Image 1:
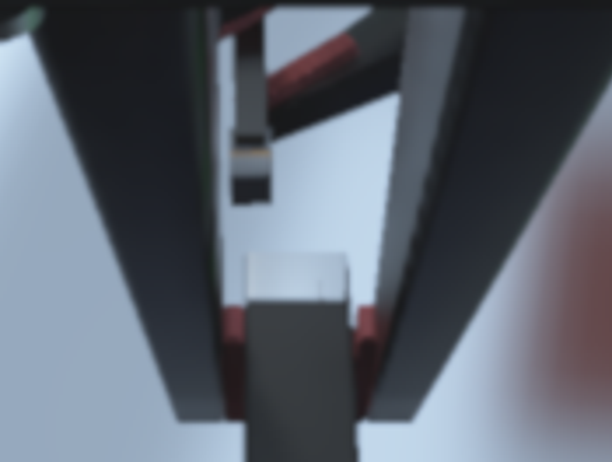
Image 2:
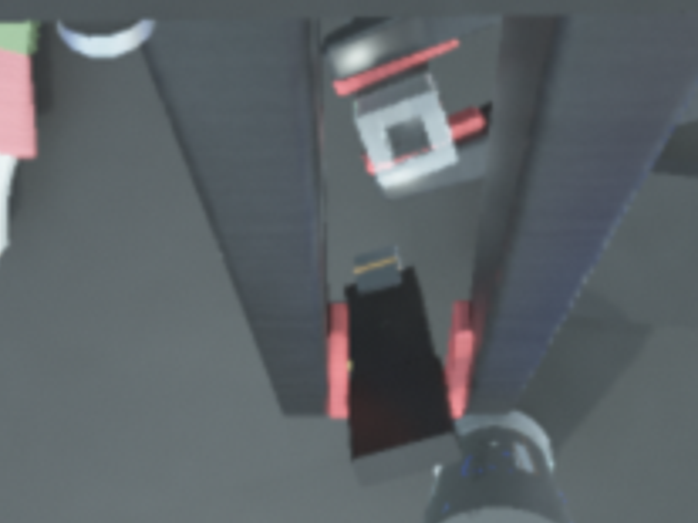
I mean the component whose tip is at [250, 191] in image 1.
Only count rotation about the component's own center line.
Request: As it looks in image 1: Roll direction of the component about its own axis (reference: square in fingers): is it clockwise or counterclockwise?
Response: clockwise

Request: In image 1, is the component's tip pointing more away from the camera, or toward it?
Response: toward

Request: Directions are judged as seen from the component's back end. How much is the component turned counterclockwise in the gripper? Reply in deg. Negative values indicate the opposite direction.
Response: 17
